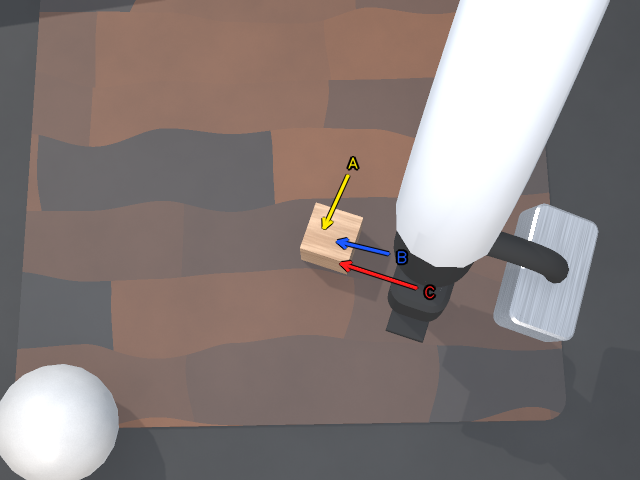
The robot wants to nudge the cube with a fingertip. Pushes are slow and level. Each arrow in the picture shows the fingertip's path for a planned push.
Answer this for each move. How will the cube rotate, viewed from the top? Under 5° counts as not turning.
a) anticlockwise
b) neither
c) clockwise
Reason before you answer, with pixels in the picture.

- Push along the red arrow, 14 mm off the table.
Center of mass: (331, 239)
Path: (416, 287) to (341, 263)
Looking along the push, its line passes 13 mm left of the center of mass.
Pushing on the left turns it clockwise.
Answer: c
